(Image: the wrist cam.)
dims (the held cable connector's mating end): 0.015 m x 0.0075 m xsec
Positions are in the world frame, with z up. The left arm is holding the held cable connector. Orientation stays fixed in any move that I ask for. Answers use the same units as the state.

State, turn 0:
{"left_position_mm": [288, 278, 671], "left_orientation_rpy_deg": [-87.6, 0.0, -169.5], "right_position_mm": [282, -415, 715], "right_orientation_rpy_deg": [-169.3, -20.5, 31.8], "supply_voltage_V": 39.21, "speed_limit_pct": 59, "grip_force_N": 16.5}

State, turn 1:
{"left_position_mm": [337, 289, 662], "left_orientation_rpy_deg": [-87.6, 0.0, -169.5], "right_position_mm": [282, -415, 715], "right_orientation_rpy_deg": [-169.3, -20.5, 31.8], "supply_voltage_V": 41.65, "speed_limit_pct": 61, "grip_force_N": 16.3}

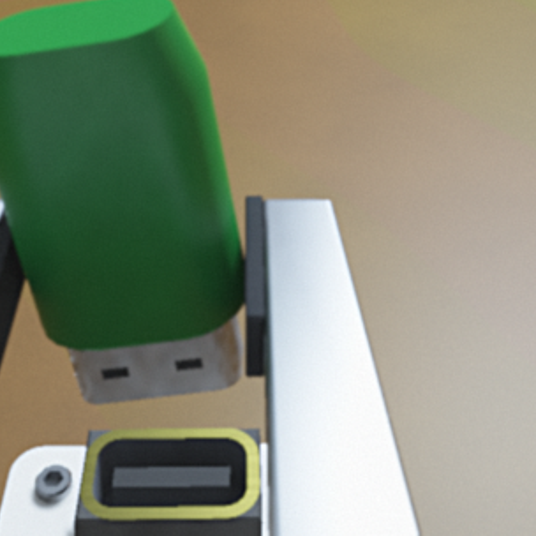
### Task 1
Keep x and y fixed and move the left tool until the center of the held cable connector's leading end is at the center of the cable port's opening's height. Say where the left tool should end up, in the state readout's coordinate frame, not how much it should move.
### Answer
[337, 289, 646]

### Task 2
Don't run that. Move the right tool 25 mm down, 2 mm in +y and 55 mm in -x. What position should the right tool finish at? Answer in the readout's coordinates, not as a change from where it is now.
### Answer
[227, -413, 690]

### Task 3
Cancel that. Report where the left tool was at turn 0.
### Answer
[288, 278, 671]
